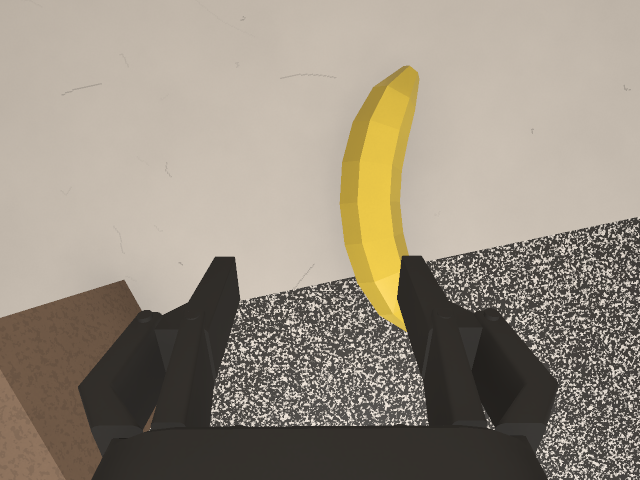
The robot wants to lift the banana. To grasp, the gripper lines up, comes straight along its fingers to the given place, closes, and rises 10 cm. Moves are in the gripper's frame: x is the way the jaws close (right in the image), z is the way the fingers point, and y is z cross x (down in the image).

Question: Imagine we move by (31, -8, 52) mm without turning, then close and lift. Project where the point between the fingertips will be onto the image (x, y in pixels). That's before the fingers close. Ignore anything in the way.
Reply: (375, 211)

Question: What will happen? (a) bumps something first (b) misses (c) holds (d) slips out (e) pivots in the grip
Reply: c
